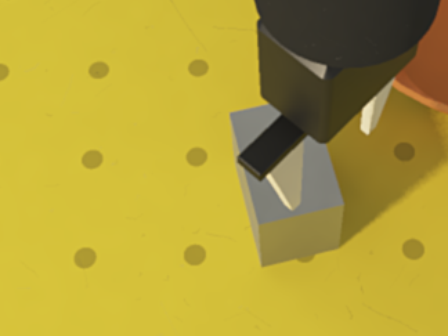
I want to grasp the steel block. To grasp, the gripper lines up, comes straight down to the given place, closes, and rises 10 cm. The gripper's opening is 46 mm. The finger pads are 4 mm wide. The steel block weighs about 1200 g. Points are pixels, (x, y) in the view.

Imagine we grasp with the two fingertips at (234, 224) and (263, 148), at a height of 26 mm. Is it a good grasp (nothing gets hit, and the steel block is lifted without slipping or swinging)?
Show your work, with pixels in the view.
Way in: a finger hits the steel block at (258, 117).
Answer: No.
